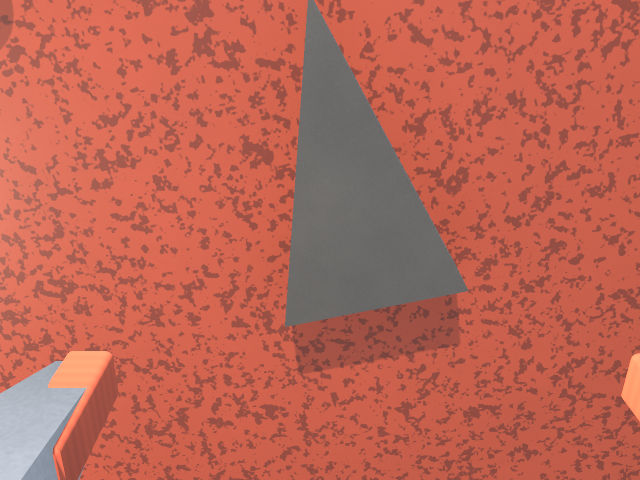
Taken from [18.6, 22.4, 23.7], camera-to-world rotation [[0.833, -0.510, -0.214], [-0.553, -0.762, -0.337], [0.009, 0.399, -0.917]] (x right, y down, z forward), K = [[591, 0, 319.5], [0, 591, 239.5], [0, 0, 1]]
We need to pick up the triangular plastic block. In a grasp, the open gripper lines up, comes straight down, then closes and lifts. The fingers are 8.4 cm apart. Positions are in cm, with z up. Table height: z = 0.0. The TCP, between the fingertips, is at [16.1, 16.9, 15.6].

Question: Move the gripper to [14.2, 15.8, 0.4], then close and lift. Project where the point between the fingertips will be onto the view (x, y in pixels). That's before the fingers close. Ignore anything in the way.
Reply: [313, 190]

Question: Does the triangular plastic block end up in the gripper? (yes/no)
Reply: no

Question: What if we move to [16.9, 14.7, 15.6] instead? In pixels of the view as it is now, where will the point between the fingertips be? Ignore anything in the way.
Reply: [479, 439]

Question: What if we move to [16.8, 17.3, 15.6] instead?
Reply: [397, 339]
